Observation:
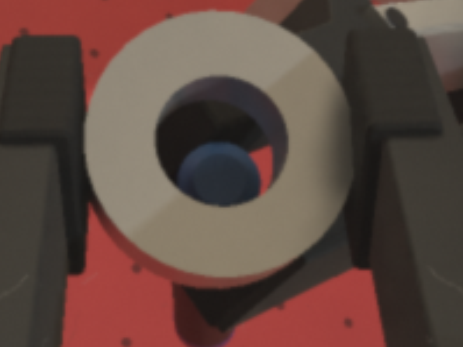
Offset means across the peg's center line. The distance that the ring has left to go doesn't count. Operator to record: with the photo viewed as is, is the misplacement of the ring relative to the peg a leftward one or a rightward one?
Leftward

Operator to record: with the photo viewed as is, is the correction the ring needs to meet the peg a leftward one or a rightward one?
Rightward

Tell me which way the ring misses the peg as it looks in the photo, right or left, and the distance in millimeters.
Left, 1 millimeter

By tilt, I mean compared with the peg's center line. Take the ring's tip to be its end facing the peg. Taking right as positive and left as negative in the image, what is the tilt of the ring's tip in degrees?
-6°

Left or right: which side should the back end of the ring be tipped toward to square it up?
Left

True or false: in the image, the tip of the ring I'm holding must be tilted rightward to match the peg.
True

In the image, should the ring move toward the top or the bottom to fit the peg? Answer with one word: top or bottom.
bottom

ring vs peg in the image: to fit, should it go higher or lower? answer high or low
low

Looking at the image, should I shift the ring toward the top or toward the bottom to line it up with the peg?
Shift it toward the bottom of the image.
